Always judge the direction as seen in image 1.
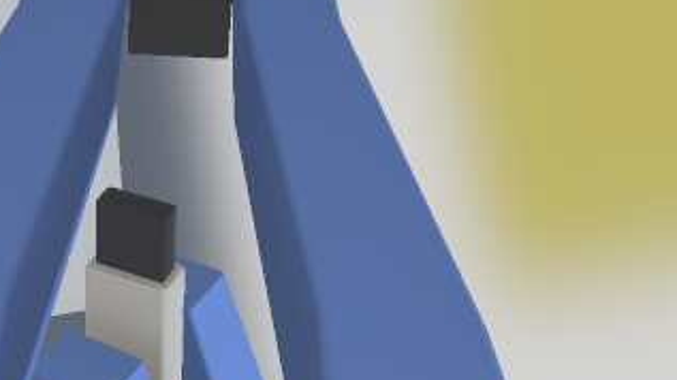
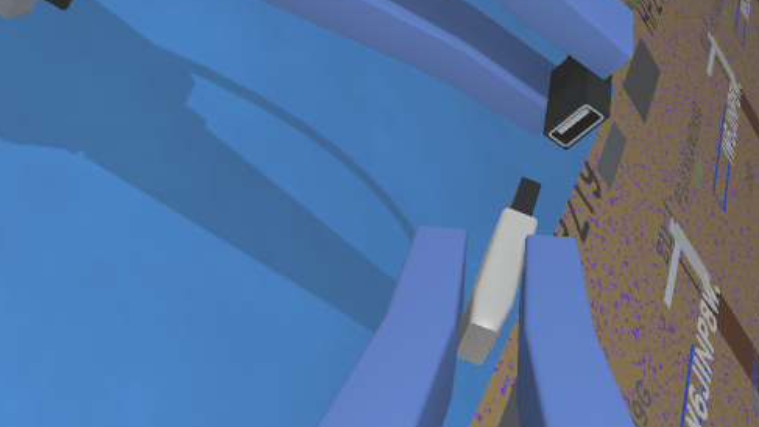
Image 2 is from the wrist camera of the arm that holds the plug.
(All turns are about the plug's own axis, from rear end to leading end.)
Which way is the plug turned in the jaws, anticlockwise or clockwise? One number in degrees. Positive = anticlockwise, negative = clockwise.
13.6
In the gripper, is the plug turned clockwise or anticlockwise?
Anticlockwise
